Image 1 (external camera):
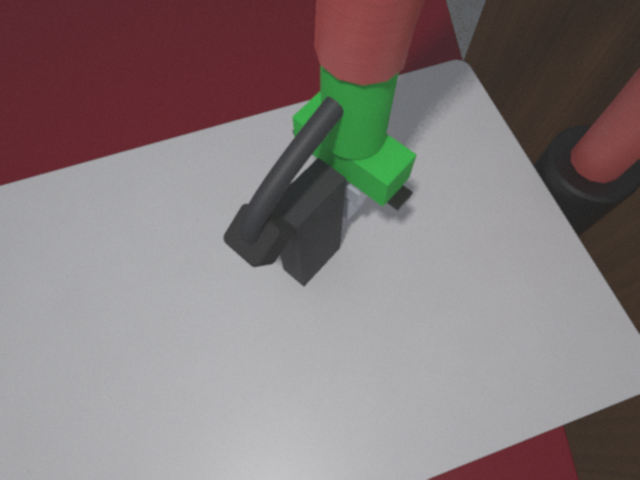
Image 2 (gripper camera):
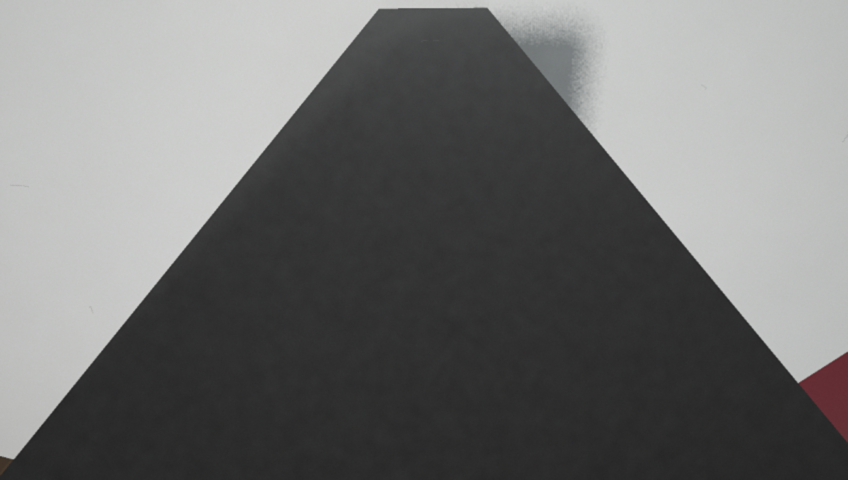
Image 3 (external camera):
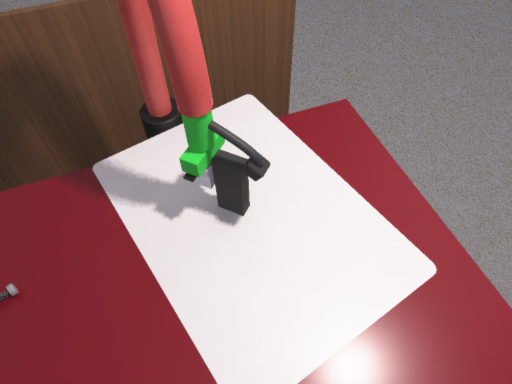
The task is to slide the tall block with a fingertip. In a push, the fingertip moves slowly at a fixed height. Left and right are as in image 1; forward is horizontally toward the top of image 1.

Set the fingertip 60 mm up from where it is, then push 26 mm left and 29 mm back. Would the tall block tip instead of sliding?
Yes
